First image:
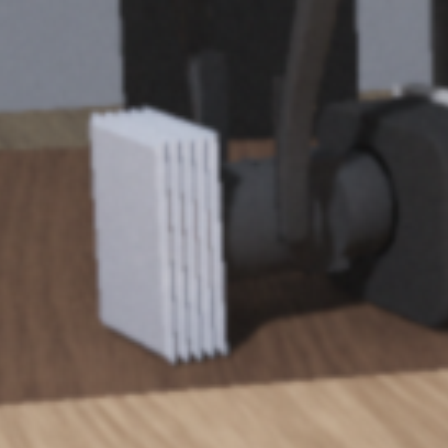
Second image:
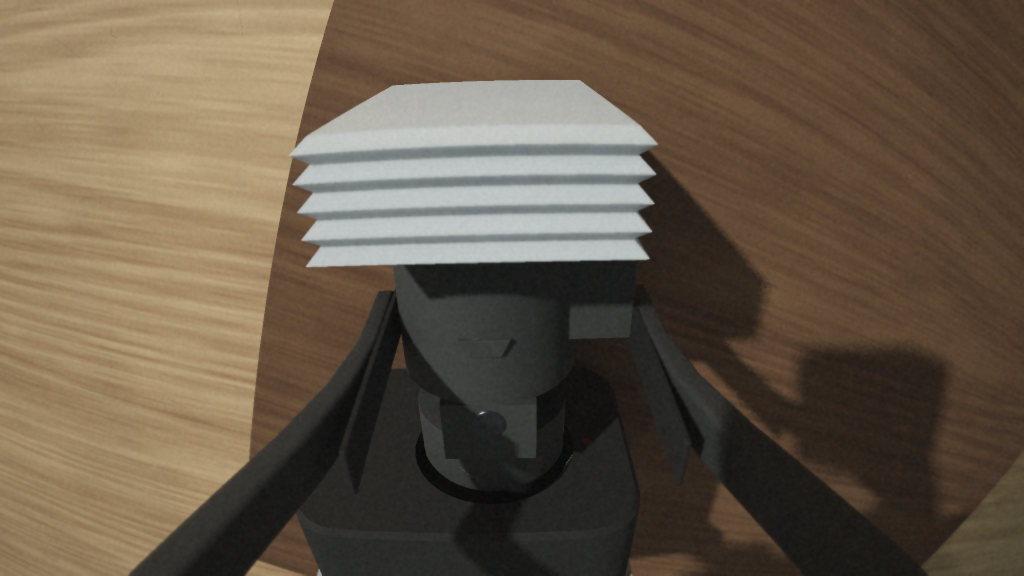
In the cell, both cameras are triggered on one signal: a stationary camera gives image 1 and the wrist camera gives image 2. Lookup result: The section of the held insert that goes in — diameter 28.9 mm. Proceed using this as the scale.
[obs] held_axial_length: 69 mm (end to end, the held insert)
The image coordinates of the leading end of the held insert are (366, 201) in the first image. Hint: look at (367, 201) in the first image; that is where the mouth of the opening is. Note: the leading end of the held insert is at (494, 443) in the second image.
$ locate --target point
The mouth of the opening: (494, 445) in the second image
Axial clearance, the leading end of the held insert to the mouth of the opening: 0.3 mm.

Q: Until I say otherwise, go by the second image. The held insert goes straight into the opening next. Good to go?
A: Yes. It's lined up and straight, so push it straight in.
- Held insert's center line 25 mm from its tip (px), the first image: (285, 214)
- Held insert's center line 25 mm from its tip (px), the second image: (489, 343)
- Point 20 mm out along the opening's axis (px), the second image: (490, 367)
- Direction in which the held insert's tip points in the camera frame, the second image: [0.02, 0.90, 0.44]
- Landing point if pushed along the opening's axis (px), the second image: (494, 444)
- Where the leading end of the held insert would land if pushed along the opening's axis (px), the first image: (367, 201)
